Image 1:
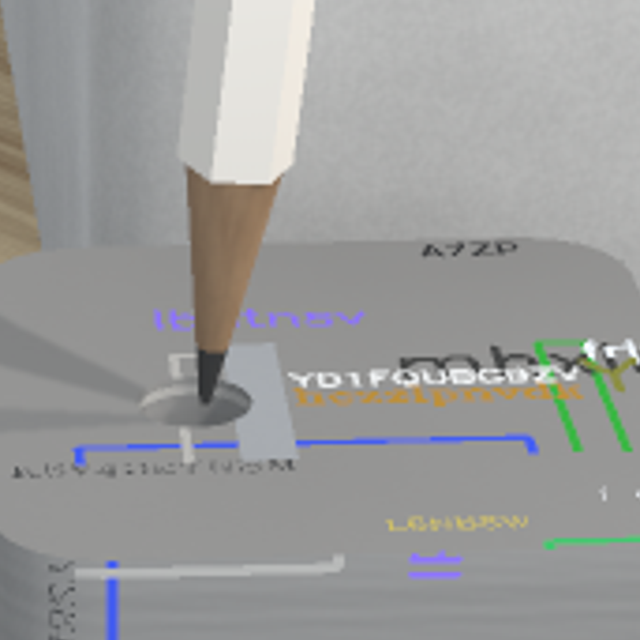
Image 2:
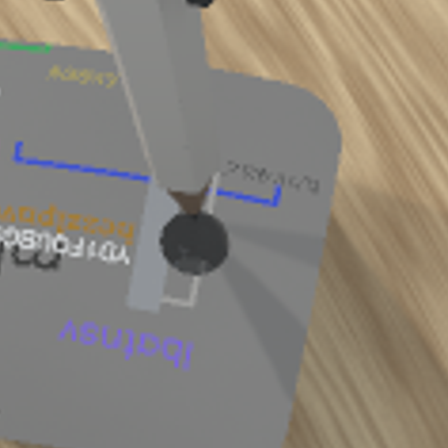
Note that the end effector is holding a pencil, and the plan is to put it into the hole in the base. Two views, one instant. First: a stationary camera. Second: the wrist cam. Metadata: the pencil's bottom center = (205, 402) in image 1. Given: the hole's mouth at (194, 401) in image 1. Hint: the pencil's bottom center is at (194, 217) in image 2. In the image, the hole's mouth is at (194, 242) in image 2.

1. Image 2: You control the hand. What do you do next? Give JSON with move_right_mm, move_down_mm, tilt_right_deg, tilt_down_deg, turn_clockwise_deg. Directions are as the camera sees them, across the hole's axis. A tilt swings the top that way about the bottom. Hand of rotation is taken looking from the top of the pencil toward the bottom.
{"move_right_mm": 0.1, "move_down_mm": 3.3, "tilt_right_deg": 4, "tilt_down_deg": 6, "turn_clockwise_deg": 0}
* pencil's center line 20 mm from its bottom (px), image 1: (232, 178)
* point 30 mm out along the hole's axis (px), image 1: (198, 49)
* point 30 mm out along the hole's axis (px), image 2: (198, 191)
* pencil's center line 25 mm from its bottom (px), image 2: (181, 152)
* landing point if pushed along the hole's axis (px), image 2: (194, 219)
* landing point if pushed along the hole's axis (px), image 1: (204, 419)
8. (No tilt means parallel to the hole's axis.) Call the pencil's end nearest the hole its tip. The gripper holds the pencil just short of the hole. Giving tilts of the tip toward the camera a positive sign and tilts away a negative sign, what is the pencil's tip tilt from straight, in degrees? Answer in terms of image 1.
-4.6°
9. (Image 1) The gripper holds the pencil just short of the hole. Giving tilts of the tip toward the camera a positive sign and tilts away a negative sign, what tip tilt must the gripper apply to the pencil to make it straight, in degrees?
+4.6°
